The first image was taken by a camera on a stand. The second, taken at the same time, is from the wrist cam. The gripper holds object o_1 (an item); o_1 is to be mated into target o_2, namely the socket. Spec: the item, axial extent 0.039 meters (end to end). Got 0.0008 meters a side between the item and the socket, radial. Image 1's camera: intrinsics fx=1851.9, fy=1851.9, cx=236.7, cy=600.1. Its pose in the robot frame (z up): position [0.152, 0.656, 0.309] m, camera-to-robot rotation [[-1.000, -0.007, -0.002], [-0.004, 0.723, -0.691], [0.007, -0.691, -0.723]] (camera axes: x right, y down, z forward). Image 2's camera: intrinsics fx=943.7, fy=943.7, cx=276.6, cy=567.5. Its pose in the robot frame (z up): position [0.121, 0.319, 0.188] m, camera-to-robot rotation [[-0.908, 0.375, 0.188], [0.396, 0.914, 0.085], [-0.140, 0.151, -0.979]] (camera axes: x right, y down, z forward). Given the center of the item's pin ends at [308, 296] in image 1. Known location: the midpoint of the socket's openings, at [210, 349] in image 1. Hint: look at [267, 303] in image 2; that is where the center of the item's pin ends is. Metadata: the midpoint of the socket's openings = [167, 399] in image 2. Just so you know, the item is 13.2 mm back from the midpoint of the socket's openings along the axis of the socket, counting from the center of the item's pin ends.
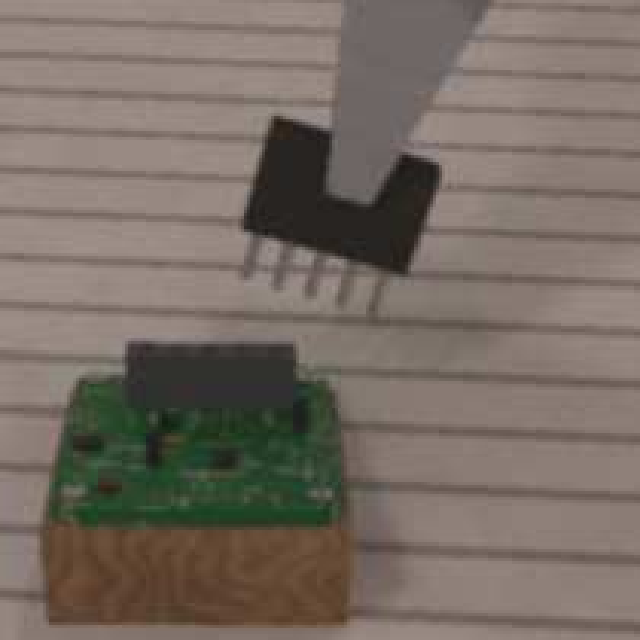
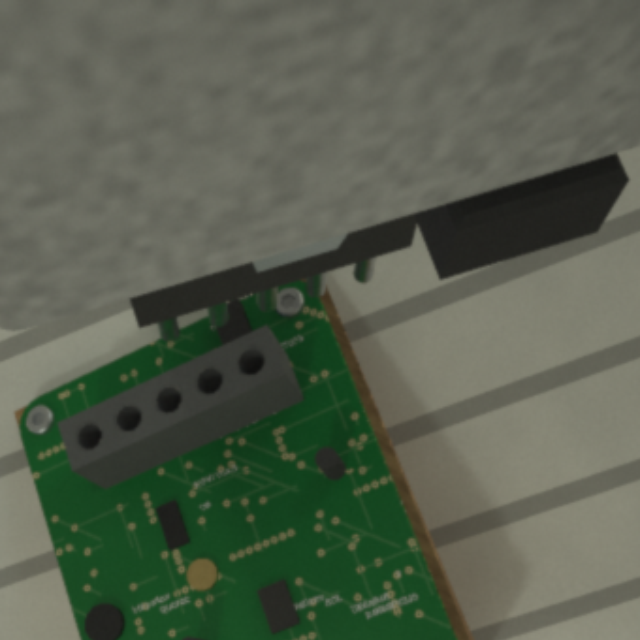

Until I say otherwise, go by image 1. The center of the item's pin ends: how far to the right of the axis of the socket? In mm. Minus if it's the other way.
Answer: +24

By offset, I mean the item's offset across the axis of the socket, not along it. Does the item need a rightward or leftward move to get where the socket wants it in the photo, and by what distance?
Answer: Leftward, 24 mm

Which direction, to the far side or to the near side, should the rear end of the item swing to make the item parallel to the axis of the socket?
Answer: far side

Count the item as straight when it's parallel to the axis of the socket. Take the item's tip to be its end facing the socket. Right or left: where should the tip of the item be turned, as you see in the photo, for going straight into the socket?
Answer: right

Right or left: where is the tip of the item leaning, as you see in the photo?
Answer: left

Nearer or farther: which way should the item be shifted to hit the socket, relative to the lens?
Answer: Nearer

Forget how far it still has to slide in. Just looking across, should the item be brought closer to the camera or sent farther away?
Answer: closer
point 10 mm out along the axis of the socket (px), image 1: [210, 309]
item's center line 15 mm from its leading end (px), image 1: [326, 238]
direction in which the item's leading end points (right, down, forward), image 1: [-0.27, 0.83, 0.48]
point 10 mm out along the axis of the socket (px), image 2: [145, 379]
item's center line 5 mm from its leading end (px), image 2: [267, 287]
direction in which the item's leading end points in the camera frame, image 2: [-0.01, 0.21, 0.98]
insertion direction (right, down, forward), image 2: [0.26, 0.16, 0.95]
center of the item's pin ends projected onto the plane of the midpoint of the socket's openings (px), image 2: [288, 336]
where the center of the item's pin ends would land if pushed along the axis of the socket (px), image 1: [307, 348]

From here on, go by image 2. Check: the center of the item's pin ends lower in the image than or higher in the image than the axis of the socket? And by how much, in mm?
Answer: 9 mm higher
